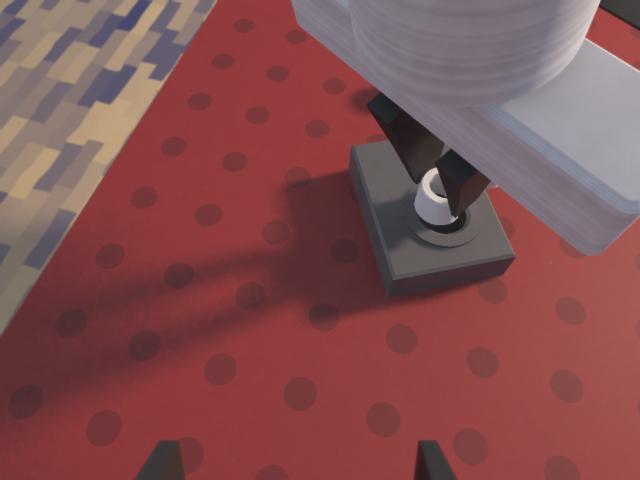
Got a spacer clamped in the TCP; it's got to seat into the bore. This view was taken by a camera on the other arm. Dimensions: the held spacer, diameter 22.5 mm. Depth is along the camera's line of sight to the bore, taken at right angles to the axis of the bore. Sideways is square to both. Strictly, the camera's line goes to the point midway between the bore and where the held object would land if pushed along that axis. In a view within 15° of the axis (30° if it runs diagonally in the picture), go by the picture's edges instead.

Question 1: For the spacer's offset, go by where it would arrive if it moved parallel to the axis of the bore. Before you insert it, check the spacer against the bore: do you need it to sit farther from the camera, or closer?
Closer
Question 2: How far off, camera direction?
2.1 mm too far from the camera.
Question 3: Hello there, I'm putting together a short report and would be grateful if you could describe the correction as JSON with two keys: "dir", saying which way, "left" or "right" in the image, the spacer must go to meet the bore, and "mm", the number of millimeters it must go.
{"dir": "right", "mm": 3.8}
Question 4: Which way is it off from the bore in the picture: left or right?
Left
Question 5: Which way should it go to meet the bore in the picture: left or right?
Right
